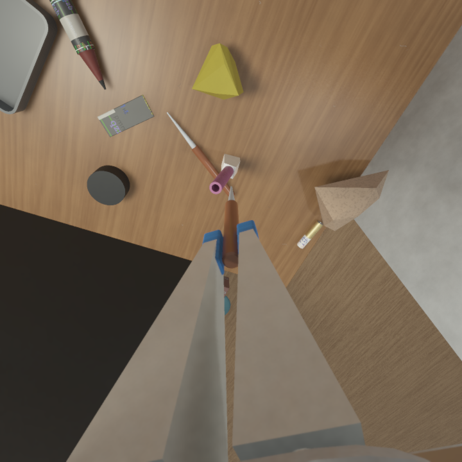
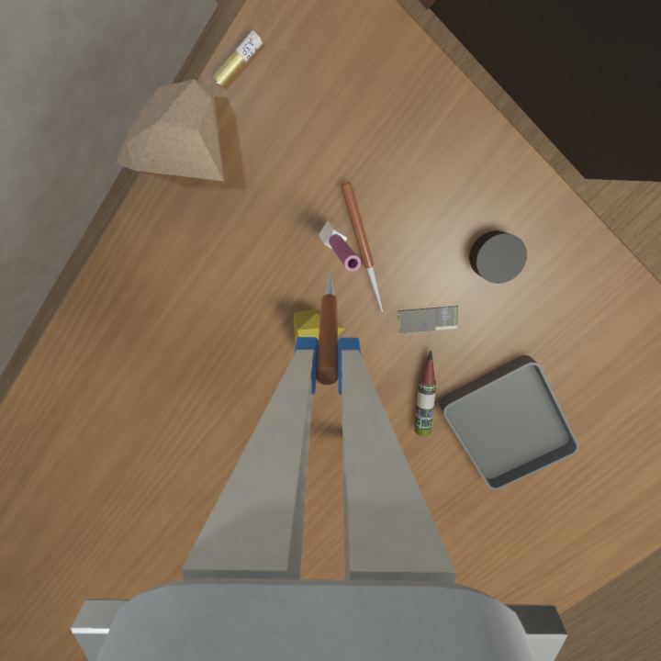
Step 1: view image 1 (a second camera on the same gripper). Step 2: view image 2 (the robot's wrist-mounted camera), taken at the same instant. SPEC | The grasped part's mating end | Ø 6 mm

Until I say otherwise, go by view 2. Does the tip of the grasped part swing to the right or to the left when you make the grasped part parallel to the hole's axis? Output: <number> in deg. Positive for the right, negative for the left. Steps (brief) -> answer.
Tip at (330, 272)
50 mm back along its center line: (329, 304)
If it were straight, that would be at (348, 304)
The difference has a component of 19.1 px to the left
At about 1.76 px/mm, that's 19.1 / 1.76 = 10.9 mm
Its tail end leans asin(10.9 / 50) = 13° that way, so its tip points to the right
So: -13
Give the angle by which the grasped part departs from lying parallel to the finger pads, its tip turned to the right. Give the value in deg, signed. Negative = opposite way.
0
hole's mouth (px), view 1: (215, 188)
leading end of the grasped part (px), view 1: (231, 186)
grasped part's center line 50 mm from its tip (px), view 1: (231, 207)
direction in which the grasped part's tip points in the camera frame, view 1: [0.00, -0.43, 0.90]
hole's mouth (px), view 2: (352, 263)
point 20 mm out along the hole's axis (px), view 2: (360, 273)
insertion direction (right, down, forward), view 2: [-0.21, -0.48, 0.85]
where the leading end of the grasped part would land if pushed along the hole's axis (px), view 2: (326, 266)
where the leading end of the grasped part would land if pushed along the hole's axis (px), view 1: (234, 182)
